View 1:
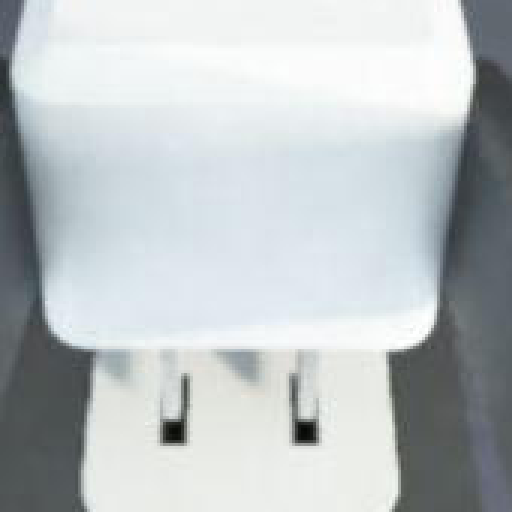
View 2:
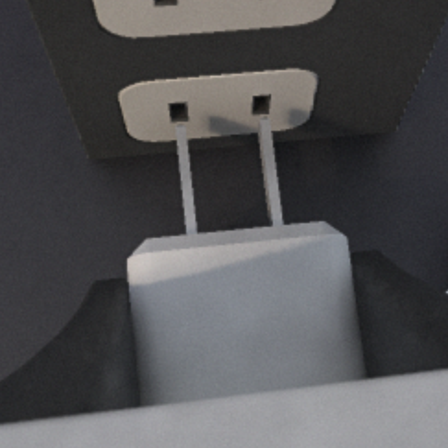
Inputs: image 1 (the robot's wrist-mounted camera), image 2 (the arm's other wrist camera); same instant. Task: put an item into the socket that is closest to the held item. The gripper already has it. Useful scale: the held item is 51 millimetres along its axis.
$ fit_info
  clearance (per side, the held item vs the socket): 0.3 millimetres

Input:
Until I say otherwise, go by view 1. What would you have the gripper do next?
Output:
It's lined up and straight, so push it straight in.
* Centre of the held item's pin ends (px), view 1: (239, 389)
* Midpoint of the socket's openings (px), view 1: (239, 408)
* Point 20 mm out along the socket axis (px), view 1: (239, 281)
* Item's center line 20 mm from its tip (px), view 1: (240, 258)
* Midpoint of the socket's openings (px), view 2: (220, 108)
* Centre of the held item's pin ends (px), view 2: (222, 127)
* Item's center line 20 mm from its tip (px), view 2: (237, 253)
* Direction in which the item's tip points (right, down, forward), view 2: [-0.13, -0.97, 0.21]
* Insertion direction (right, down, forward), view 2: [-0.13, -0.97, 0.20]
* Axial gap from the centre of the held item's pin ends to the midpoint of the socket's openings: 3.1 mm
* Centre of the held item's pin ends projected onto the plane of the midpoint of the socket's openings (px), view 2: (220, 108)
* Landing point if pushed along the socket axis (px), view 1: (239, 407)
